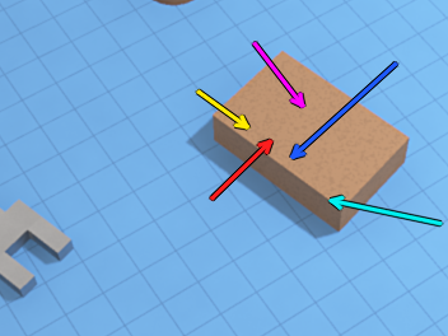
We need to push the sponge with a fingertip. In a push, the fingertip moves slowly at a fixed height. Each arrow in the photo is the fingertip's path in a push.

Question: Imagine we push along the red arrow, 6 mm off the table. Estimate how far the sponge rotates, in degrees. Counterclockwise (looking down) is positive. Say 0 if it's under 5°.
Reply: -24
